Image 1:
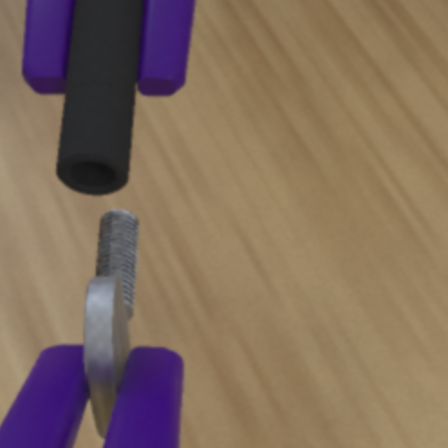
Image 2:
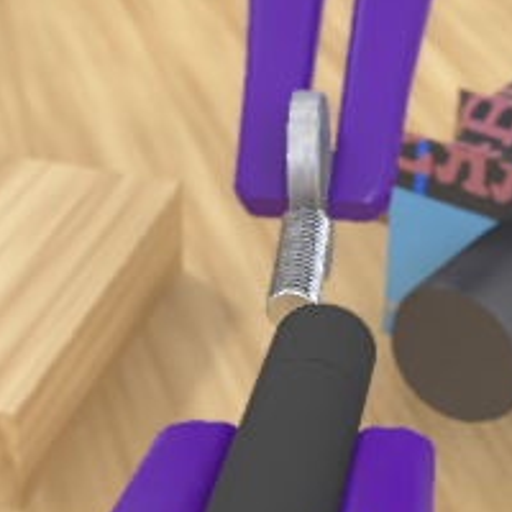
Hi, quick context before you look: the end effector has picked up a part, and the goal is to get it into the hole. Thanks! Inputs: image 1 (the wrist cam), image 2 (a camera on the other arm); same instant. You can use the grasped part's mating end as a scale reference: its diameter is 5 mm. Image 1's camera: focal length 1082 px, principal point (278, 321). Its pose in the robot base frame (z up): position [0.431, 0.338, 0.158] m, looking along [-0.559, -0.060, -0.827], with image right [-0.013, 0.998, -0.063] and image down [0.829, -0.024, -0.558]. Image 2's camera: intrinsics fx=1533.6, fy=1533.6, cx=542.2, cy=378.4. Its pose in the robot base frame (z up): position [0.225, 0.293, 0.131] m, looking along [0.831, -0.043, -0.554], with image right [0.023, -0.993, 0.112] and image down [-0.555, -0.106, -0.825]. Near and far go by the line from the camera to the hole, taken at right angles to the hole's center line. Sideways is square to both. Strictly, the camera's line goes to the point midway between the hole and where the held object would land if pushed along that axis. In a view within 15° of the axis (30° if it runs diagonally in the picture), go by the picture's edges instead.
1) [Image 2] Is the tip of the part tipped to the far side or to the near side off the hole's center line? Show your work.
Tip at (291, 313)
20 mm back along its center line: (311, 195)
If it were straight, that would be at (321, 233)
The difference has a component of 34.2 px to the near side
At about 8.93 px/mm, that's 34.2 / 8.93 = 3.8 mm
Its rear end leans asin(3.8 / 20) = 11° that way, so its tip points to the far side
Final answer: far side
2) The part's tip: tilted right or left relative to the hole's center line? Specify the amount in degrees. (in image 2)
right, 6°
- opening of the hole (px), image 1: (92, 177)
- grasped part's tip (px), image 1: (119, 222)
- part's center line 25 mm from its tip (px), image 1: (107, 384)
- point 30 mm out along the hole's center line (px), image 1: (70, 394)
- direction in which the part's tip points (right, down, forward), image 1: [-0.04, -0.77, 0.64]
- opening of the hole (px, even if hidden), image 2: (325, 348)
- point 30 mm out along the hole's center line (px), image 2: (363, 225)
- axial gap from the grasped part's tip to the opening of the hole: 6.8 mm
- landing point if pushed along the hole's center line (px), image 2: (279, 344)
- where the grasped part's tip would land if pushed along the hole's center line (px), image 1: (123, 176)
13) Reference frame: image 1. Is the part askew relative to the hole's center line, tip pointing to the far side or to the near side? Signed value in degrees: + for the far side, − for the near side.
13
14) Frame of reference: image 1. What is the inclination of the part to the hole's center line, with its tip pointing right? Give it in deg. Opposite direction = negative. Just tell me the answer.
0
